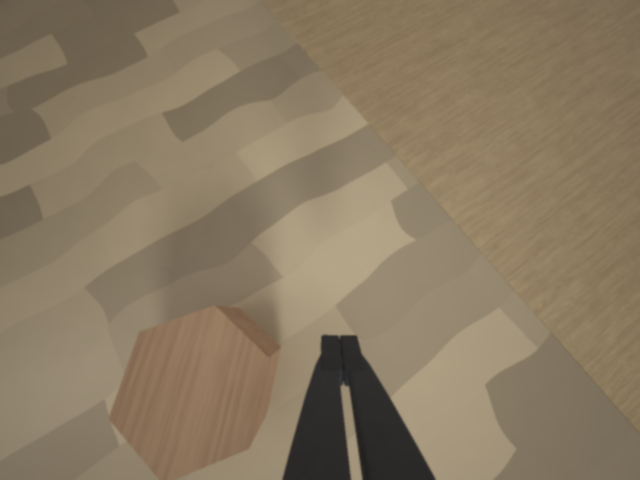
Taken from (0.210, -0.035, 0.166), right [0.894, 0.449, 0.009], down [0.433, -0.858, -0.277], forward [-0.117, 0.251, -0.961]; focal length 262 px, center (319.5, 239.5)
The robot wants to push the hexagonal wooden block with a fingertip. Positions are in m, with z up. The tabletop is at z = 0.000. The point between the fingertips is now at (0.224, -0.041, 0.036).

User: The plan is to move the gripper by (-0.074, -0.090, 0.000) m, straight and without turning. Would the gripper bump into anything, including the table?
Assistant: Yes

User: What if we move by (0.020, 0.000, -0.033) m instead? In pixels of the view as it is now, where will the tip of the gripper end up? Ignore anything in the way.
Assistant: (365, 353)
